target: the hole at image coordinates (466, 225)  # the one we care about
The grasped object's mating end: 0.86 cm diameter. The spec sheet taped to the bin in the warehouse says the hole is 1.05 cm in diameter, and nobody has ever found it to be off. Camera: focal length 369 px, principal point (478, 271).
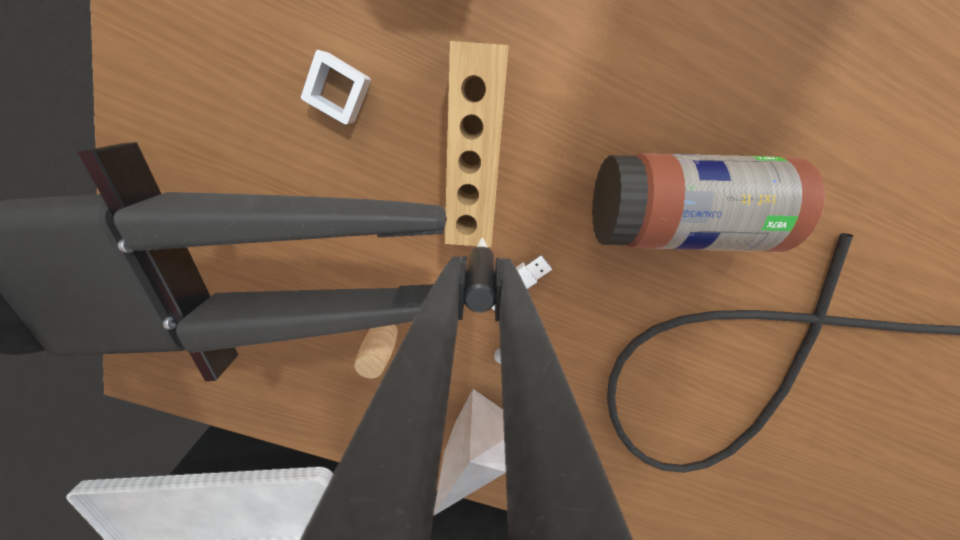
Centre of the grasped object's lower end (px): (482, 239)
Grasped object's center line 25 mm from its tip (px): (481, 259)
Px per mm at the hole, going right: 2.0
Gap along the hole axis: 0 mm
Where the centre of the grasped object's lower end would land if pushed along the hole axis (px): (482, 239)
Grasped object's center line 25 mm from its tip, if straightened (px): (481, 260)
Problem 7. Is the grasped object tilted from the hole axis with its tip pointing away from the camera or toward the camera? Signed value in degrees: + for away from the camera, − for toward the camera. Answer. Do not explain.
1
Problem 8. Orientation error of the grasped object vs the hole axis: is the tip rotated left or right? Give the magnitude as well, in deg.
0 deg
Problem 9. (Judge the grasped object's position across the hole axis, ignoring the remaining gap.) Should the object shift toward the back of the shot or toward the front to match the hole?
Toward the front
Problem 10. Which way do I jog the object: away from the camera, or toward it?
toward
